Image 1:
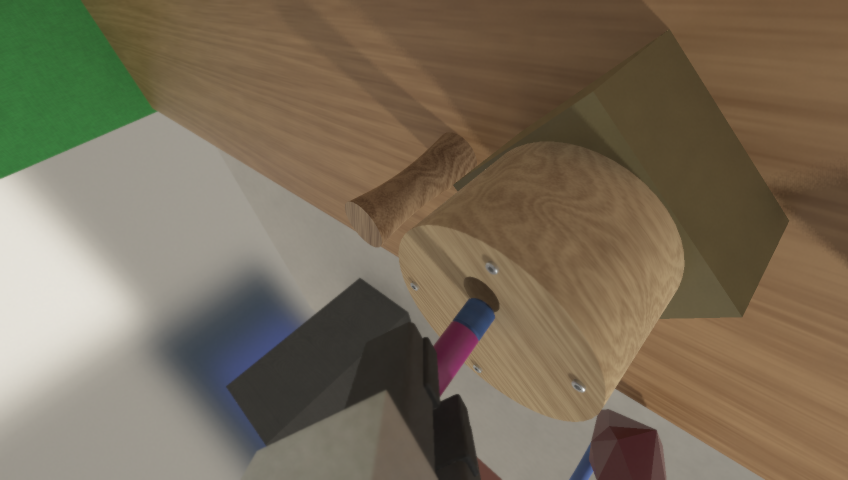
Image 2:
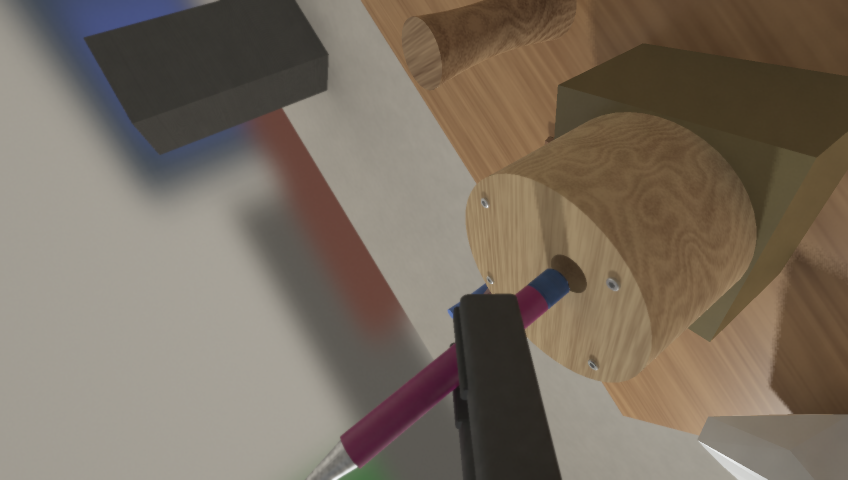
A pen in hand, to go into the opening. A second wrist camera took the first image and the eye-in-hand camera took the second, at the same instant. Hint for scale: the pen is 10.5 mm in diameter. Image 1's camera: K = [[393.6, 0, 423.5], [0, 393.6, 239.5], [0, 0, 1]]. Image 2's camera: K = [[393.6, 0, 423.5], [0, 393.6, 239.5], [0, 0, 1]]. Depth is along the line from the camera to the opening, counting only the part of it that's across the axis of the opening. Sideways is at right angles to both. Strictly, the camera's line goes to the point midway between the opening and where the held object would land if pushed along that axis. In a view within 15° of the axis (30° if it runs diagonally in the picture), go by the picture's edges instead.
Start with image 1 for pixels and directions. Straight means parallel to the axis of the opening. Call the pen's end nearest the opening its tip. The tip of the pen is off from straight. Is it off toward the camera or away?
toward
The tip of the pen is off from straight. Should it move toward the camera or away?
away
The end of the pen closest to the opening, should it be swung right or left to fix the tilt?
It should be swung right.
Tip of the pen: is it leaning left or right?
Left.
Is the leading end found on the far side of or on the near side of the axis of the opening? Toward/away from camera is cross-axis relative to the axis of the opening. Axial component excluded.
Far side
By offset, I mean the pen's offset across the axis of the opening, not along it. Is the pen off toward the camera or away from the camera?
away from the camera
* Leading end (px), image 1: [482, 307]
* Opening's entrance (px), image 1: [481, 294]
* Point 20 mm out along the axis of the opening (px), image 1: [439, 337]
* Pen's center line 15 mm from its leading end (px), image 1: [456, 342]
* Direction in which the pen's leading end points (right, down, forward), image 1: [0.61, -0.67, 0.42]
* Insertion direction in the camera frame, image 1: [0.69, -0.57, 0.45]
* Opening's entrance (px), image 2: [568, 273]
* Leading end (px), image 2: [559, 279]
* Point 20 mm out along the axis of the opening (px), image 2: [523, 306]
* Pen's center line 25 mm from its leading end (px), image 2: [504, 324]
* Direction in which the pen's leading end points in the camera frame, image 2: [0.79, -0.56, 0.24]
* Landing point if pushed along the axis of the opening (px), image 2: [560, 278]
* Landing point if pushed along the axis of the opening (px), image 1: [484, 305]
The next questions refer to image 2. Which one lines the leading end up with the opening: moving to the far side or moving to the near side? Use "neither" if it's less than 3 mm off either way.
Near side
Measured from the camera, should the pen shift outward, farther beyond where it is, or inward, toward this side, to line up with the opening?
Inward
